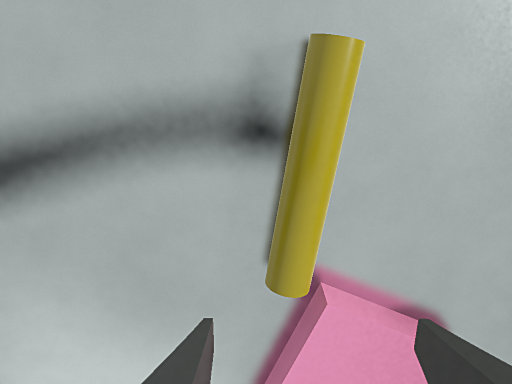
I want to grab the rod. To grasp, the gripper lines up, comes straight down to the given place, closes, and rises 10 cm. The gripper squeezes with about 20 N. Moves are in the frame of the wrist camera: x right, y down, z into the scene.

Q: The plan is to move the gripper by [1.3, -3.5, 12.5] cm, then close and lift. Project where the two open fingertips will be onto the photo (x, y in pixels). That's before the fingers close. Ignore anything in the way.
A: [255, 204] and [351, 205]

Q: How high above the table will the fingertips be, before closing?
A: 1.2 cm

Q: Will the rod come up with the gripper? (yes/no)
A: yes

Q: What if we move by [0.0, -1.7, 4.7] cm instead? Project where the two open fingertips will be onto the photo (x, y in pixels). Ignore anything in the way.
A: [226, 251] and [369, 252]

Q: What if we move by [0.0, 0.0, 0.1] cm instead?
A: [213, 332] and [414, 332]

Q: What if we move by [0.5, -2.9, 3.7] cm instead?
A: [237, 225] and [389, 226]
